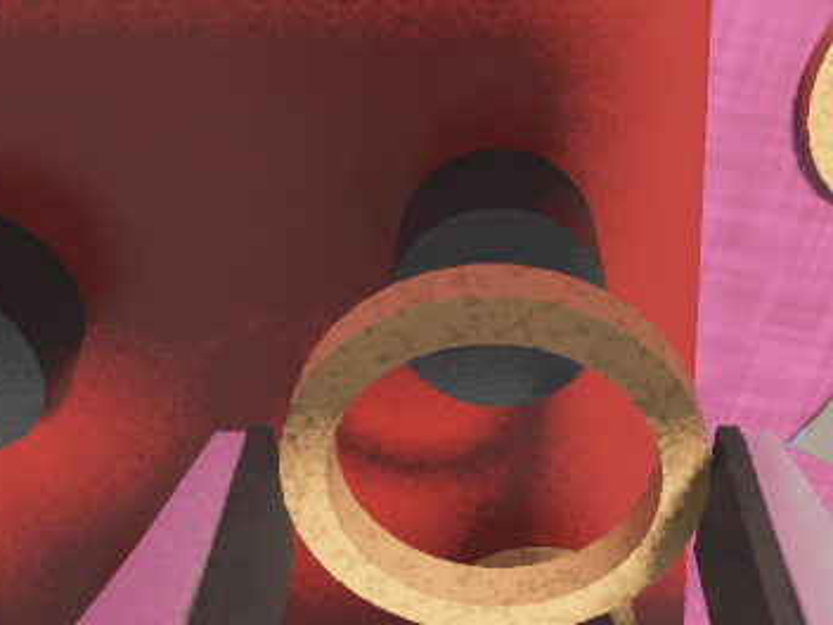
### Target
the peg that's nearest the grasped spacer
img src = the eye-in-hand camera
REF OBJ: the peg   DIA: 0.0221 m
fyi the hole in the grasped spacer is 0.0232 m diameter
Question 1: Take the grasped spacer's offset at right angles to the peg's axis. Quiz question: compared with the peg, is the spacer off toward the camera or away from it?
Toward it
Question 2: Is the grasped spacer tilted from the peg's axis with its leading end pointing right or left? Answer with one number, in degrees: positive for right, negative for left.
+1.4
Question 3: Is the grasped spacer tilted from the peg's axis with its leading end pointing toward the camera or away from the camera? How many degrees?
toward, 0.4°
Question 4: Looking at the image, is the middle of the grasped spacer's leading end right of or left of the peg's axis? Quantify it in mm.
left, 0.2 mm
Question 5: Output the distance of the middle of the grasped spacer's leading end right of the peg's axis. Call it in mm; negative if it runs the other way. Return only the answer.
-0.2
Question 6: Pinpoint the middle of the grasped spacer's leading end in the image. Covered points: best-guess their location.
[495, 452]
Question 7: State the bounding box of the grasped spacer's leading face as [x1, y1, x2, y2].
[292, 262, 701, 595]
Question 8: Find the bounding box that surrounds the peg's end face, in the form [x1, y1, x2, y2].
[387, 207, 607, 407]
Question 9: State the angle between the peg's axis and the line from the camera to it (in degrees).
29.1°
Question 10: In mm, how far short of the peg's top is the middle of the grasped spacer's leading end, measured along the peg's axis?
31.9 mm
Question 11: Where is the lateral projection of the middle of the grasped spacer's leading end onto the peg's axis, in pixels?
[499, 523]
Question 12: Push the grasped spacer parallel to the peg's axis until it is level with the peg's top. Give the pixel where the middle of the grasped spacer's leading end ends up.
[495, 251]
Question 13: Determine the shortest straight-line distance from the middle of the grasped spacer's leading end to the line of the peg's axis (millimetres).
6.8 mm
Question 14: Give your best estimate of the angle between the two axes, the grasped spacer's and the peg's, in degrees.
1.4°
